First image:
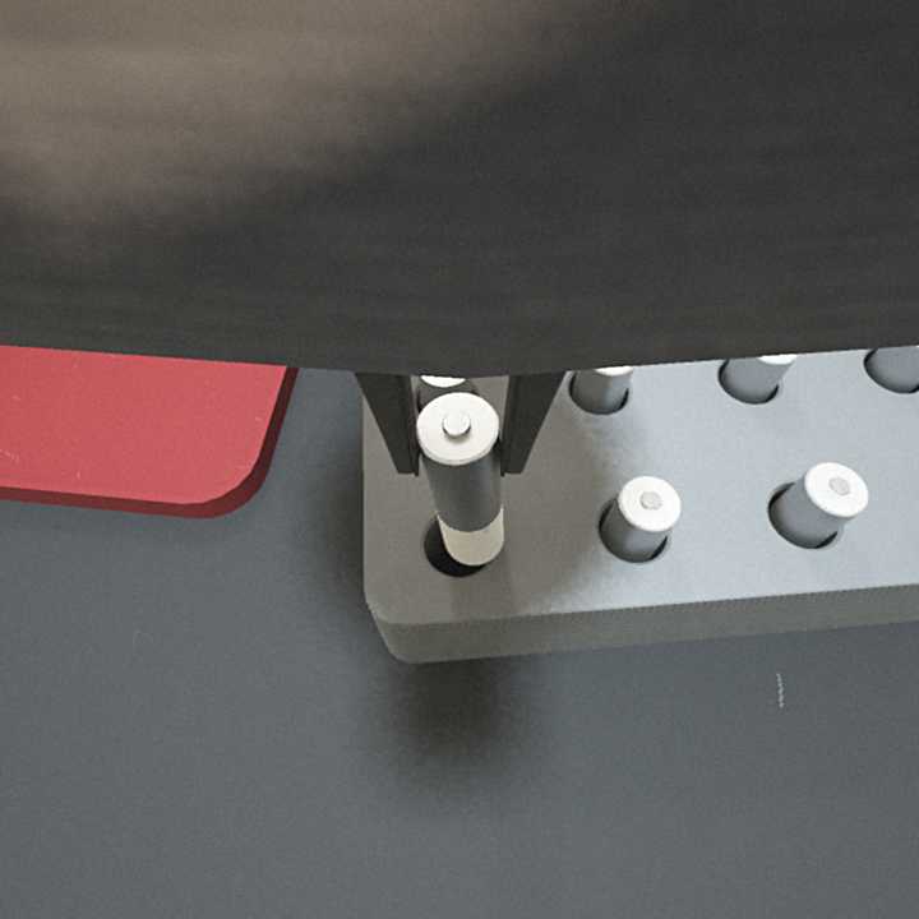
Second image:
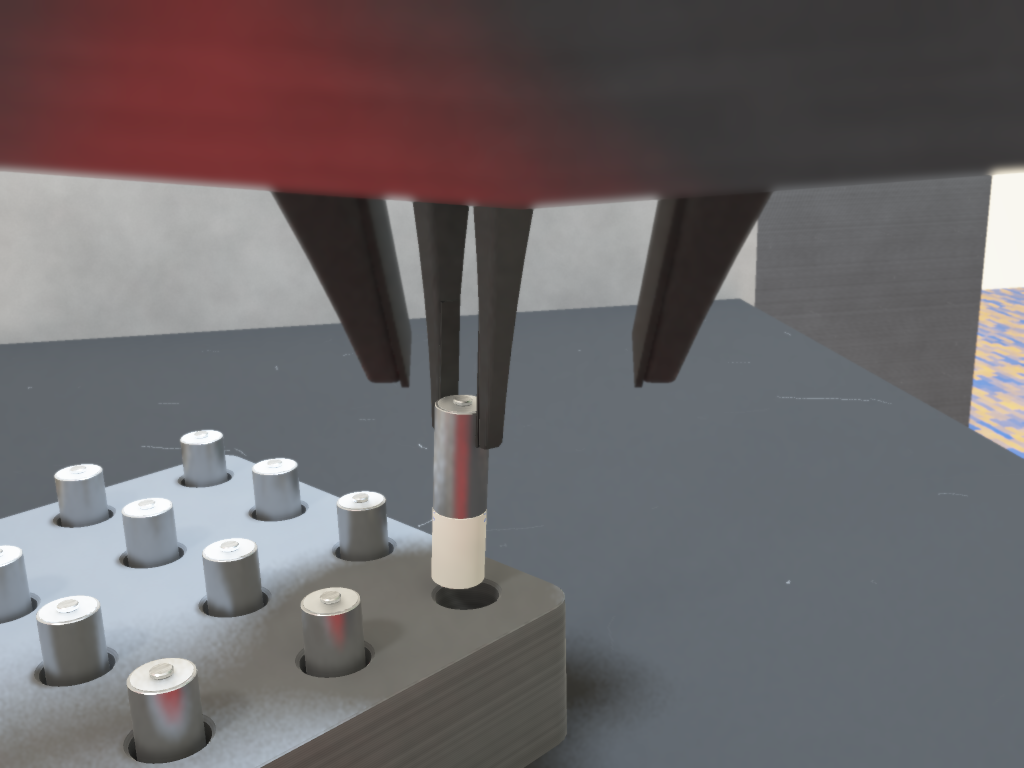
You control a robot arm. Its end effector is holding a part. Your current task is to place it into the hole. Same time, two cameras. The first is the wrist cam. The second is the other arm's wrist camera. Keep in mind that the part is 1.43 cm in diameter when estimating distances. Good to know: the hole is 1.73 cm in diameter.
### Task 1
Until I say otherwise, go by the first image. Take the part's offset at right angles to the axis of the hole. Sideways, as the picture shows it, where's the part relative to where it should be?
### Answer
Too far right

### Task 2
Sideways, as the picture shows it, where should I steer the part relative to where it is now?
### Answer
Further left

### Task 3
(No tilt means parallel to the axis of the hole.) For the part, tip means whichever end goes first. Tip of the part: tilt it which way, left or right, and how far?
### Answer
4° to the left

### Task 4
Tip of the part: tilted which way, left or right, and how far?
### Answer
4° to the right
